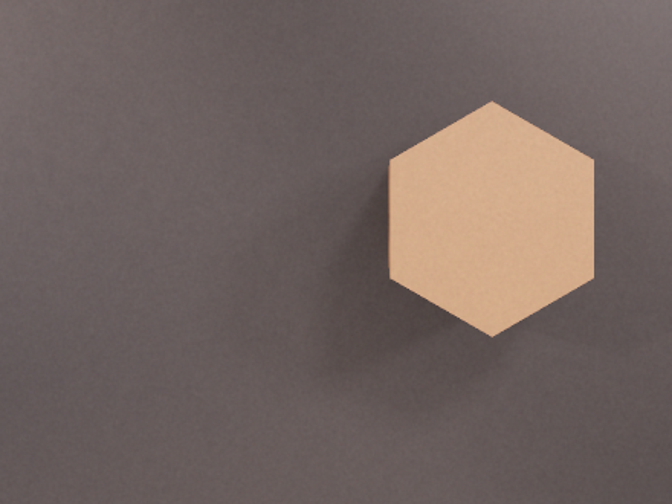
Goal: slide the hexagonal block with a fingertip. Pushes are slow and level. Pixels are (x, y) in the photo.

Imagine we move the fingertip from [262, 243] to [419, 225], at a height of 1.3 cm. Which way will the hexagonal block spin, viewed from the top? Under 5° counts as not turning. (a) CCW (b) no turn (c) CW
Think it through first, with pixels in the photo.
In the photo, it goes mostly right.
The center of mass is at [481, 217].
The push's line passes through the center of mass.
Pushing right, through the center of mass, slides it with almost no turn.
Answer: b
